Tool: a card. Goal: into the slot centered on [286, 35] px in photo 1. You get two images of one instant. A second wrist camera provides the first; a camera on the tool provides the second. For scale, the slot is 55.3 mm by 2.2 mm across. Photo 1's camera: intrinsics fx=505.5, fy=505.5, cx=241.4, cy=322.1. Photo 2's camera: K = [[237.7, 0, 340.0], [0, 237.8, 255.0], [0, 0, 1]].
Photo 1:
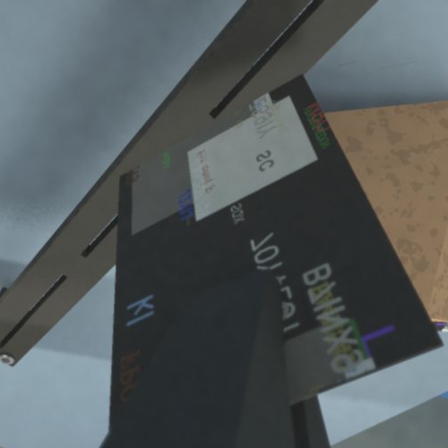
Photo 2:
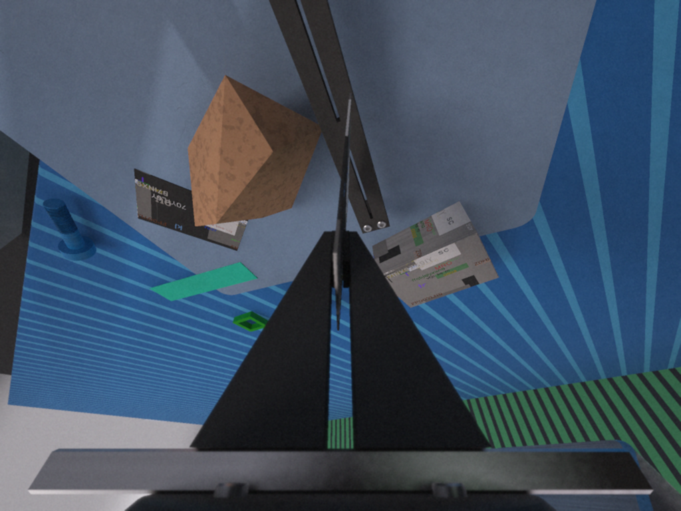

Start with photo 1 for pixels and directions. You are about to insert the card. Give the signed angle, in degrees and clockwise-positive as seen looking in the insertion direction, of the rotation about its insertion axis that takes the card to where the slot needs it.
-20°
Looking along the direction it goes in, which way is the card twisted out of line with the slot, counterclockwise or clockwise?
It's twisted 20° clockwise out of line.
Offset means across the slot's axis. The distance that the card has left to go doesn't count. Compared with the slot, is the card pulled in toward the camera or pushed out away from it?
Pushed out
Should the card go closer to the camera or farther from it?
Closer
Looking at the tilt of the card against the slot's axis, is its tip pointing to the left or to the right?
left
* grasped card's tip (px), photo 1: (207, 128)
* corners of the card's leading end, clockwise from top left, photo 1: (123, 173), (297, 76), (298, 79), (125, 175)
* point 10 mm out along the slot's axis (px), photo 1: (288, 51)
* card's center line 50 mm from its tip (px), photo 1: (230, 254)
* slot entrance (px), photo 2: (360, 186)
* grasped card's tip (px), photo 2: (349, 151)
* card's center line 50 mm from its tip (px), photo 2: (343, 220)
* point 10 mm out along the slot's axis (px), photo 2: (361, 195)
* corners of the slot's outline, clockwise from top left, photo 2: (344, 145), (348, 144), (373, 218), (370, 218)
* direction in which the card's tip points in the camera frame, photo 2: [0.07, -0.81, 0.58]
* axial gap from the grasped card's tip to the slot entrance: 9 mm
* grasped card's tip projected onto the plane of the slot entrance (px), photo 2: (348, 144)
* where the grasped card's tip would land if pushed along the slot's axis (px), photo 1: (208, 113)
